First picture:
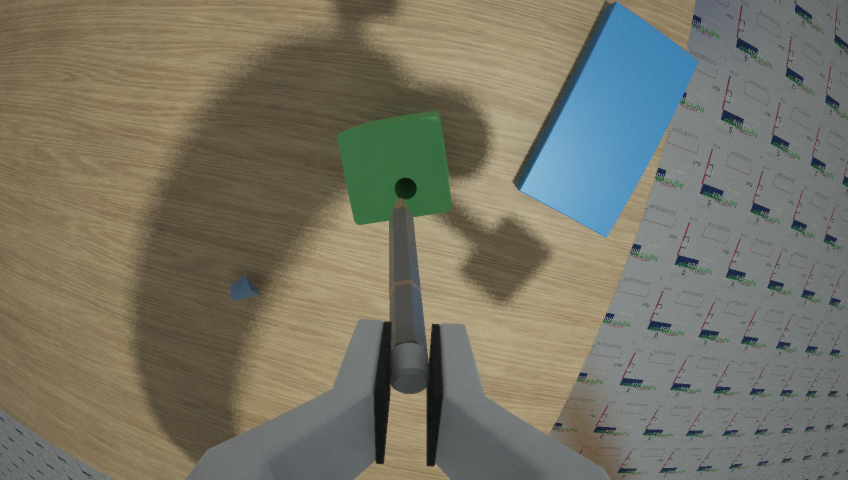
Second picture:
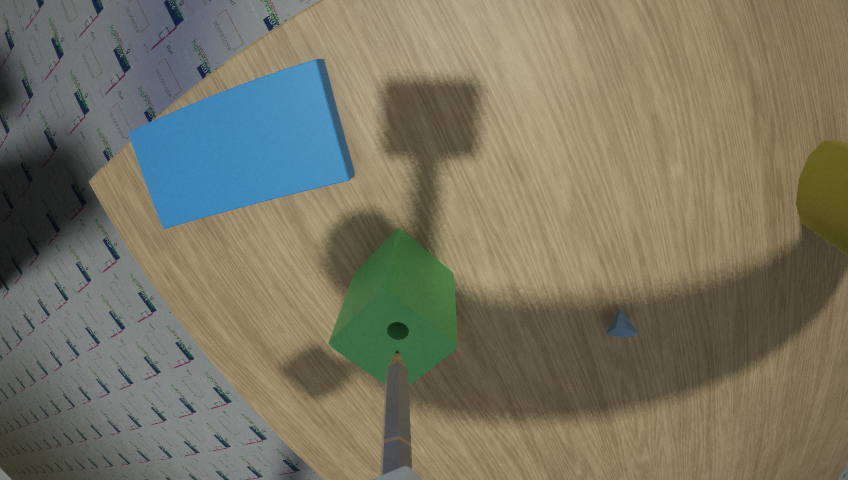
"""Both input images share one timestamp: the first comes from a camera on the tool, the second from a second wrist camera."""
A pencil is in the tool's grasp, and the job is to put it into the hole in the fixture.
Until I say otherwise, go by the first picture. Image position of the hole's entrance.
[405, 188]
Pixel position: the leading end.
[399, 196]
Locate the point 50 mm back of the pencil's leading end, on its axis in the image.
[403, 261]
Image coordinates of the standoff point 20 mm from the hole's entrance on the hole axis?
[401, 199]
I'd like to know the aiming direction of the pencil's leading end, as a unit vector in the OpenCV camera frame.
[-0.07, -0.51, 0.85]
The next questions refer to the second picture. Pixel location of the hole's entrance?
[397, 331]
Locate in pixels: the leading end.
[397, 351]
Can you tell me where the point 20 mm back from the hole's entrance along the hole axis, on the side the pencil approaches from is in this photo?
[393, 358]
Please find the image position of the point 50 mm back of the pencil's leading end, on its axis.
[396, 417]
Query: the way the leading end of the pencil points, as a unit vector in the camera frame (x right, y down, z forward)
[-0.05, -0.20, 0.98]
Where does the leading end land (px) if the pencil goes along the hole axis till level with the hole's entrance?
[399, 332]
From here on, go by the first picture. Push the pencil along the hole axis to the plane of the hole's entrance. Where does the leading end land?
[402, 189]
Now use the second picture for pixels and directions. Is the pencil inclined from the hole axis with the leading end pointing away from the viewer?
Yes
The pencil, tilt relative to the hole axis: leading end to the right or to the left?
Left
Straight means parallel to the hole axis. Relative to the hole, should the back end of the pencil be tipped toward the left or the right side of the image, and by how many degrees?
Toward the left side, 3 degrees
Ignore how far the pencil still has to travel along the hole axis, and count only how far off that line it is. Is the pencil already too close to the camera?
No
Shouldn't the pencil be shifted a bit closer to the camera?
Yes
